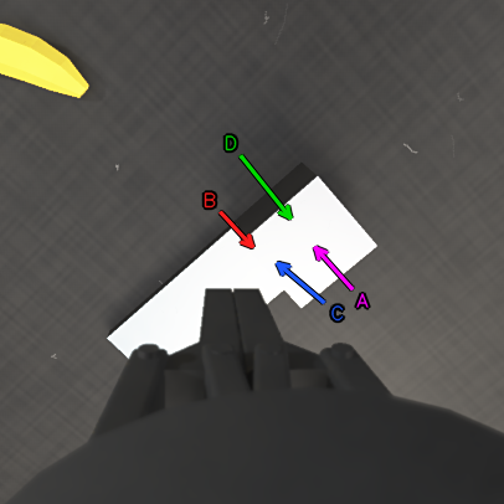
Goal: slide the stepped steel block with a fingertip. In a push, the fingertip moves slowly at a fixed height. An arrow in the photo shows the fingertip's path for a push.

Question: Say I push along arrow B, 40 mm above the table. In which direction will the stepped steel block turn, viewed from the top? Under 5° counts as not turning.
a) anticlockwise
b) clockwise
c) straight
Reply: c
